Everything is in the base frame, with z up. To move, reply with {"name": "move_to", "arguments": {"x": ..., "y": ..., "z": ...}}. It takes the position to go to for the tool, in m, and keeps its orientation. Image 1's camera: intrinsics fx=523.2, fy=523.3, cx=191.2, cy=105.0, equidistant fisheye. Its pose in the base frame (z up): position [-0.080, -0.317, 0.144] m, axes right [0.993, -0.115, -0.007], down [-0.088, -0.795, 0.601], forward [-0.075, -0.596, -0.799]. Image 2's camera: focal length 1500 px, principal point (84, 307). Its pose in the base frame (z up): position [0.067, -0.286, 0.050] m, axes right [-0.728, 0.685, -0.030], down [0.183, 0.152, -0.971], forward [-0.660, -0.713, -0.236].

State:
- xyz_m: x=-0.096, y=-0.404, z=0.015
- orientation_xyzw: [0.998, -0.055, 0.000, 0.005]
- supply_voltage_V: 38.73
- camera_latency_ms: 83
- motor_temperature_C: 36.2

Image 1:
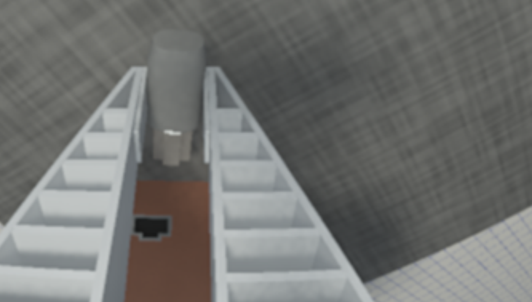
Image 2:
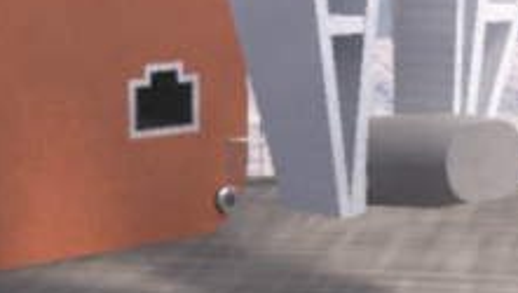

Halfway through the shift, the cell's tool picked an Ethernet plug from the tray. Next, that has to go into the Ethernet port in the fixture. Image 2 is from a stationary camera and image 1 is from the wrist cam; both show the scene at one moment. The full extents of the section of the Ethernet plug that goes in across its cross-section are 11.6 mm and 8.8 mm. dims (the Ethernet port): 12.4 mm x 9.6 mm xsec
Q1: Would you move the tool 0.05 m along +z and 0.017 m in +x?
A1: {"name": "move_to", "arguments": {"x": -0.079, "y": -0.404, "z": 0.065}}
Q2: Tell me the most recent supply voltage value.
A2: 38.73 V
